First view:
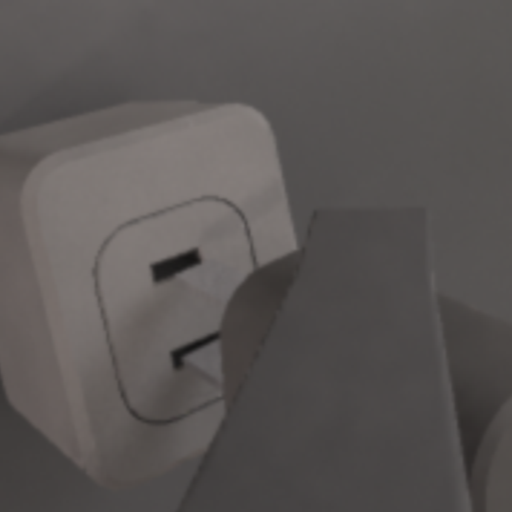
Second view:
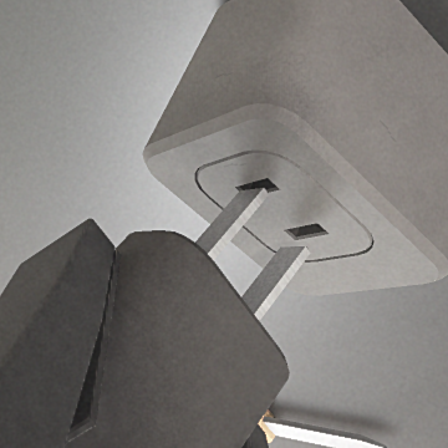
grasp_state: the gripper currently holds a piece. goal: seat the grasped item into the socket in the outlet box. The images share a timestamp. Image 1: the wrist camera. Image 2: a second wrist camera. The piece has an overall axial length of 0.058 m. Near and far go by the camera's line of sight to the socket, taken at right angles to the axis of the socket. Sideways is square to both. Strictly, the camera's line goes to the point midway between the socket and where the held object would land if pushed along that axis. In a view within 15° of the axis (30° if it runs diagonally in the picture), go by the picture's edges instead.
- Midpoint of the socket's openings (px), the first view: (188, 308)
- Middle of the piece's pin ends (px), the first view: (197, 311)
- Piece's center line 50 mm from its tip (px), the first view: (478, 477)
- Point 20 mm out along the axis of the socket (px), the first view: (257, 337)
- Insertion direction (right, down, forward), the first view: [-0.61, 0.01, 0.79]
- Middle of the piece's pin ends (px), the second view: (276, 220)
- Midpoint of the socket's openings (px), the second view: (281, 210)
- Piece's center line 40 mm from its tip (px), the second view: (122, 410)
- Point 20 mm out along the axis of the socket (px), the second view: (243, 315)
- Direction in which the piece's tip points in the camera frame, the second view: [0.61, -0.60, 0.52]
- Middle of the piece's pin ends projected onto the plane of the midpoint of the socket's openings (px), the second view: (279, 210)
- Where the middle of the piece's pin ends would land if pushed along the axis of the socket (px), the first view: (190, 308)

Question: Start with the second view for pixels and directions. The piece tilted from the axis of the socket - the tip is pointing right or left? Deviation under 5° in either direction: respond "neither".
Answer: Right

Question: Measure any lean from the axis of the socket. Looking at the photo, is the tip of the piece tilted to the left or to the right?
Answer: To the right.

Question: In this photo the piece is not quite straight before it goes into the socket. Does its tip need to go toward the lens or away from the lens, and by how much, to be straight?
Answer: Toward the lens, 2°

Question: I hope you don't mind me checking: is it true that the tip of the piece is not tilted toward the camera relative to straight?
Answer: Yes

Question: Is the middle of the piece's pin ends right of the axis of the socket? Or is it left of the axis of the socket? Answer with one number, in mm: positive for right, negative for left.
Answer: -0.4

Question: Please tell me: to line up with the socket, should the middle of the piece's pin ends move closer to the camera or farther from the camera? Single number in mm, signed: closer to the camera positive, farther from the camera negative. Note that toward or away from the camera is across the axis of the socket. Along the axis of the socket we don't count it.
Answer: 0.2

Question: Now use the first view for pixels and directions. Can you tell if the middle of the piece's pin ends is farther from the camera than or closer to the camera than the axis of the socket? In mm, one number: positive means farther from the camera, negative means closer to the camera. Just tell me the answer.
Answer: 0.4

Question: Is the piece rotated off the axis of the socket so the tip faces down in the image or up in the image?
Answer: Up

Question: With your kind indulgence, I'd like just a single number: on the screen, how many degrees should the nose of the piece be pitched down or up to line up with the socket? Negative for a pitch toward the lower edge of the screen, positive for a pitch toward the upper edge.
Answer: -5°
